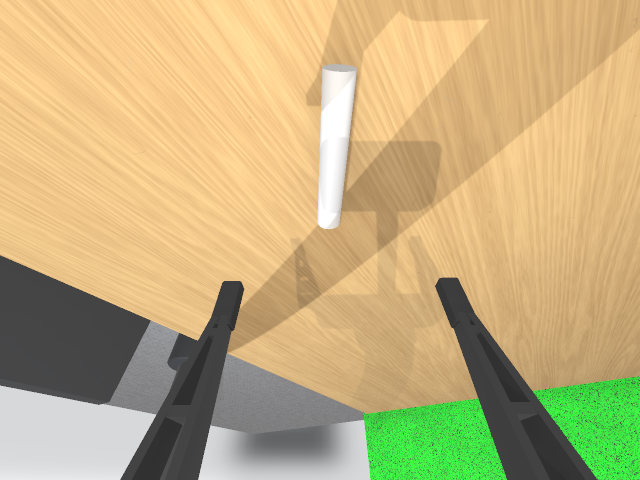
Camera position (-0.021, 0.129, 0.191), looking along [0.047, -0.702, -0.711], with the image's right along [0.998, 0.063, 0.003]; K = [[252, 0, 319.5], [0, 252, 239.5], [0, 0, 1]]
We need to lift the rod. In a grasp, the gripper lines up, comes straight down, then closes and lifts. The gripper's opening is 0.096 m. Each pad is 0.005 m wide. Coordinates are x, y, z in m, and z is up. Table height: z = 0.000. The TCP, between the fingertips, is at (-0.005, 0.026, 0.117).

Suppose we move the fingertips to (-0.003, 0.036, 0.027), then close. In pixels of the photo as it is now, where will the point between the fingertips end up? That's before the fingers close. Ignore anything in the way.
(336, 172)

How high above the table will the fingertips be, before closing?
0.027 m

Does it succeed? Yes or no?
No
